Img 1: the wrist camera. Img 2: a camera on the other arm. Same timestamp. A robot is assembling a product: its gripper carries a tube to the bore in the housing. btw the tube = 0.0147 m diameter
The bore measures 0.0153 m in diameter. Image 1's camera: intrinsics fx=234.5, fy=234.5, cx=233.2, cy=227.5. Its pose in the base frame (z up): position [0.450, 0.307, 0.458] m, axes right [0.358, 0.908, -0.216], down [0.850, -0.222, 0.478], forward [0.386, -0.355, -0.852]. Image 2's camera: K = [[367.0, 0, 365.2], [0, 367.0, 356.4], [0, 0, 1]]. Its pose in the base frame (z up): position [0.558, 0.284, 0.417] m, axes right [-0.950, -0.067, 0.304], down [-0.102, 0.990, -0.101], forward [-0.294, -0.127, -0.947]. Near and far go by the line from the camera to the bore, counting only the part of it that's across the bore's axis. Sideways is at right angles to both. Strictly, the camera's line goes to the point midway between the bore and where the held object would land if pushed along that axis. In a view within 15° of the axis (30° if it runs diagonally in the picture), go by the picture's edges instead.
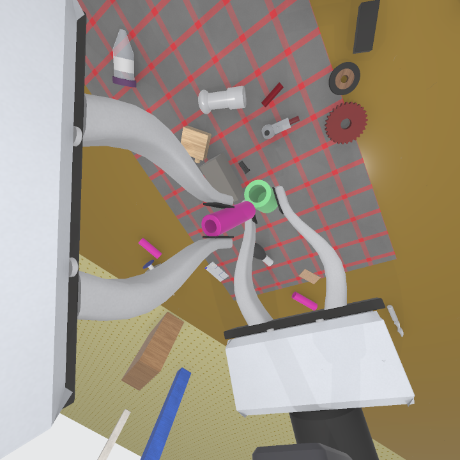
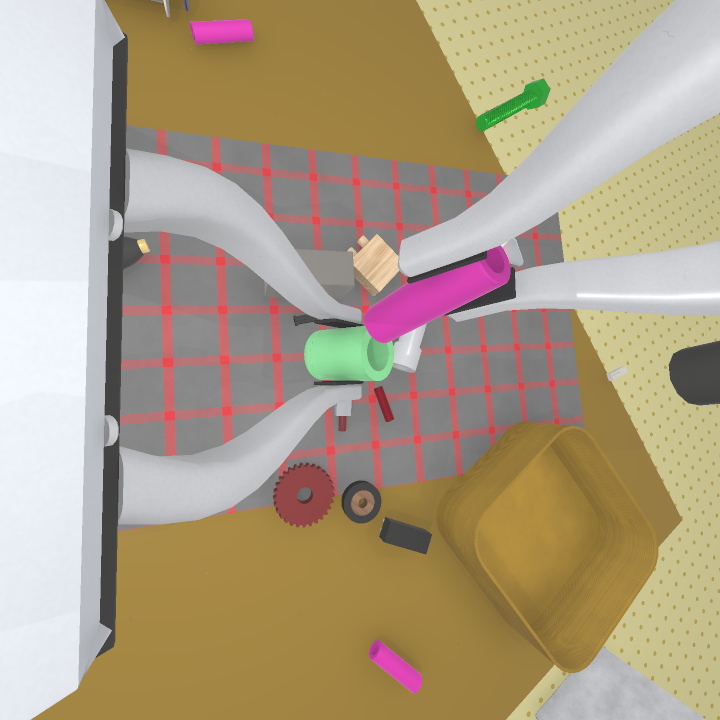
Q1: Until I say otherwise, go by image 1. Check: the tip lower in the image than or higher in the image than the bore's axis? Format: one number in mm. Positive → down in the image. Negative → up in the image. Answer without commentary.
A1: +15.8
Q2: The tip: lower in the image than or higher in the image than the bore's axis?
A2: Lower
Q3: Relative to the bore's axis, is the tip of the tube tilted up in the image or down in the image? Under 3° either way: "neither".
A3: Up
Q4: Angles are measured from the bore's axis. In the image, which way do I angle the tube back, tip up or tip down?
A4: Tip down
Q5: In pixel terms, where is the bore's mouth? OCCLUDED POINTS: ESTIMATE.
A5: (257, 193)
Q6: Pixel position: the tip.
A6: (247, 210)
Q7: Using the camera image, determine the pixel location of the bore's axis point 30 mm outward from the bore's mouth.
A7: (245, 184)
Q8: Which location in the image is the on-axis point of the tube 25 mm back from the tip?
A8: (231, 217)
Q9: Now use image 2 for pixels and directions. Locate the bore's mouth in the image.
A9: (378, 352)
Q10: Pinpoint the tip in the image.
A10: (380, 324)
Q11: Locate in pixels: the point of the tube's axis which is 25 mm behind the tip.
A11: (427, 296)
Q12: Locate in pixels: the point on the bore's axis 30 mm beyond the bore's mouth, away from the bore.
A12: (444, 350)
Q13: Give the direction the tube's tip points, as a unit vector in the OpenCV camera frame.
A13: [-0.56, 0.28, 0.78]
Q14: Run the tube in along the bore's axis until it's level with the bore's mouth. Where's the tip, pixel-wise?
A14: (358, 326)
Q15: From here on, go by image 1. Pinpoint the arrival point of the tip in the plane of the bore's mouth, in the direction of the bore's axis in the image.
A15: (251, 212)
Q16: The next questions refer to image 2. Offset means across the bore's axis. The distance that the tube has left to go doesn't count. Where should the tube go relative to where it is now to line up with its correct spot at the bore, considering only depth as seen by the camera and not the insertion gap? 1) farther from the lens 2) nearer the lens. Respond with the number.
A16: 1
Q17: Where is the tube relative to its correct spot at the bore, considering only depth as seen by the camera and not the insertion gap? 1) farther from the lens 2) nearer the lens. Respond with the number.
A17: 2
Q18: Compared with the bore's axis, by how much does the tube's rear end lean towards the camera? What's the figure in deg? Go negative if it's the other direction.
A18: +15
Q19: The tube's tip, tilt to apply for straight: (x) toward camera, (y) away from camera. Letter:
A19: x
